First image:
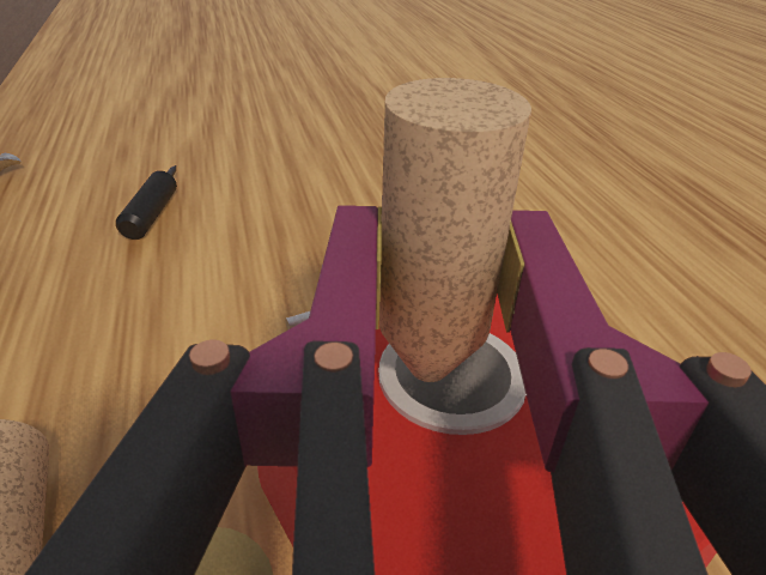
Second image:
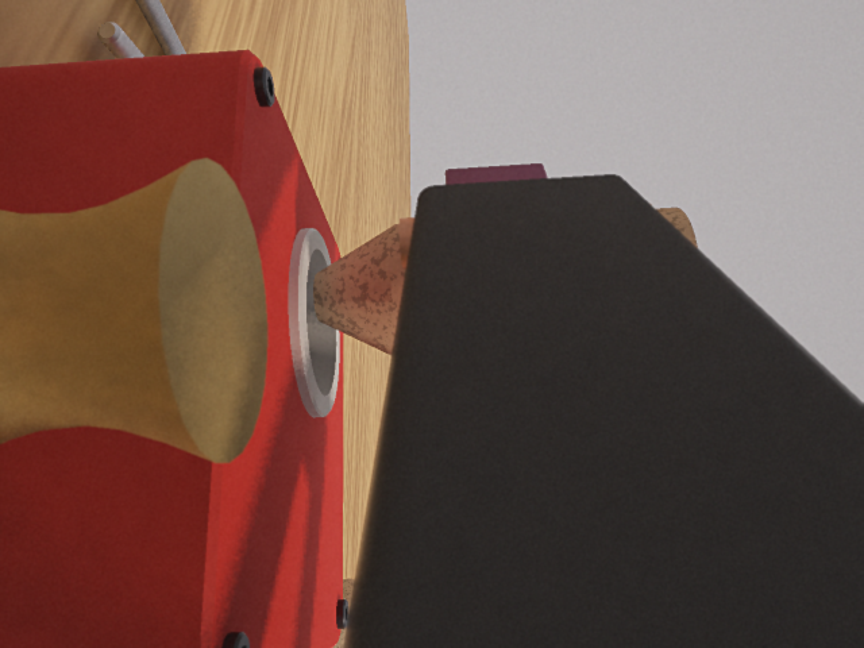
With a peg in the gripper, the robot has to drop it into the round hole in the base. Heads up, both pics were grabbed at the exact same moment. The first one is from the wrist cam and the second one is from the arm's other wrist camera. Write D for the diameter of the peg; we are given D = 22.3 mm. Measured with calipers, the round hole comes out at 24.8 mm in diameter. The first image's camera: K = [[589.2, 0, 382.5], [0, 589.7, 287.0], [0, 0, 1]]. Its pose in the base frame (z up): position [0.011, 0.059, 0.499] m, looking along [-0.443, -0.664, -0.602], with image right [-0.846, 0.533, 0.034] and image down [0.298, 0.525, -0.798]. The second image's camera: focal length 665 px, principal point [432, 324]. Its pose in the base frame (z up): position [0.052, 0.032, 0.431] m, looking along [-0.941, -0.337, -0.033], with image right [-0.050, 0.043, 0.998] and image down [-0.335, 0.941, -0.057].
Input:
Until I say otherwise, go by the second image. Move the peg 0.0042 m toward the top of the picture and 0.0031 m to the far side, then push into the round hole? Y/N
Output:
No. That move goes the wrong way. Shift the peg 0.0042 m toward the bottom of the picture and 0.0031 m to the far side. Then guide it straight in.
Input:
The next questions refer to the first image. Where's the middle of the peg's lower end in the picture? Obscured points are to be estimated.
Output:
[428, 368]
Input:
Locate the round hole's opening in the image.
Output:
[453, 369]
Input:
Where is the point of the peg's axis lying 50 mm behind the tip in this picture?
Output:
[452, 149]
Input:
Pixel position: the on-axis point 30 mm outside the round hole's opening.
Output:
[470, 252]
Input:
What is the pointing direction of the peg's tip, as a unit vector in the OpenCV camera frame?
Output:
[-0.03, 0.79, 0.61]
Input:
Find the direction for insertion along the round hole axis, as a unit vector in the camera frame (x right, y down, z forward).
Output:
[-0.03, 0.80, 0.60]
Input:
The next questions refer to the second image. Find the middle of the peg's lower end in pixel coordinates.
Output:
[318, 297]
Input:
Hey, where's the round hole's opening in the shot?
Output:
[322, 322]
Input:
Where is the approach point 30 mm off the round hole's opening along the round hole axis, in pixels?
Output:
[500, 312]
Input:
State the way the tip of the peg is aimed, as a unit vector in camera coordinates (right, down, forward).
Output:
[-1.00, 0.05, 0.05]
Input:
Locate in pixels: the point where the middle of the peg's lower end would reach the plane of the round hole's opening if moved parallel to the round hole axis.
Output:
[317, 297]
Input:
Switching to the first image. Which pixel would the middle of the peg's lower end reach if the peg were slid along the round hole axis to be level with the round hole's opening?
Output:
[428, 368]
